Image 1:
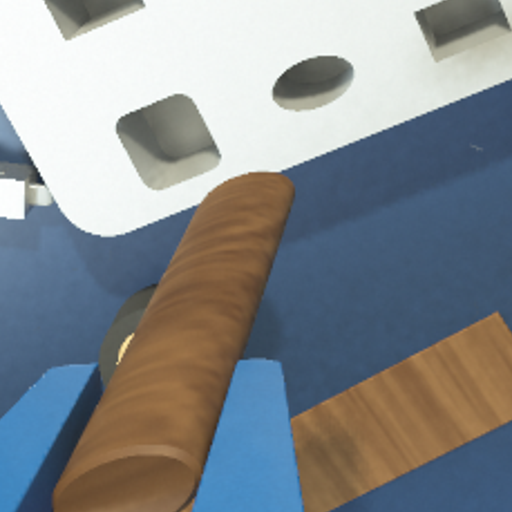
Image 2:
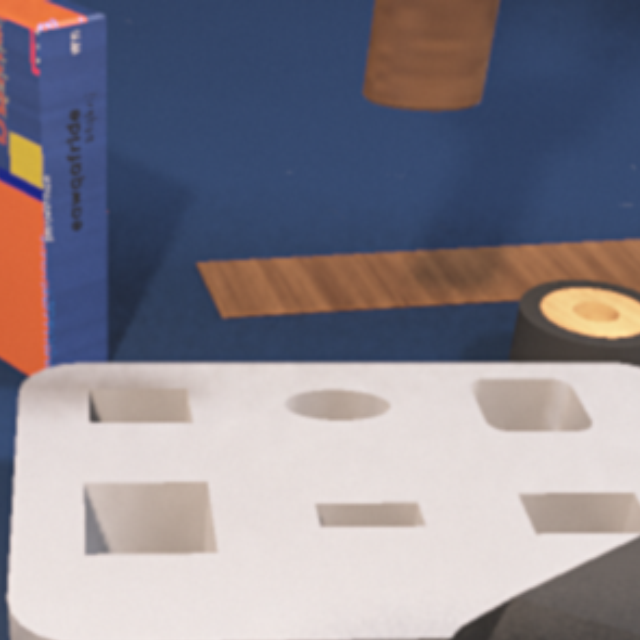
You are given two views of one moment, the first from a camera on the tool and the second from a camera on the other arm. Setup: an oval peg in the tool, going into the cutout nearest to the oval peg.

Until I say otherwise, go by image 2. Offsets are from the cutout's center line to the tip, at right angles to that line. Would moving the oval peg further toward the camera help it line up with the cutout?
Yes
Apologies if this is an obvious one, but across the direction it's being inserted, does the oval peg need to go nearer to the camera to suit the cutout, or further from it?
nearer
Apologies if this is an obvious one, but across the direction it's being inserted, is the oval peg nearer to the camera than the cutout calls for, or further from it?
further
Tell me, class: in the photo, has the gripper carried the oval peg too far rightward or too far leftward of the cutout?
It has carried it too far rightward.
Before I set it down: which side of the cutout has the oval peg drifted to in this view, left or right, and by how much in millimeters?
Right, 7 millimeters
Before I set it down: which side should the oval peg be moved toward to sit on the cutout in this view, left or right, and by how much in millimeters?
Left, 7 millimeters
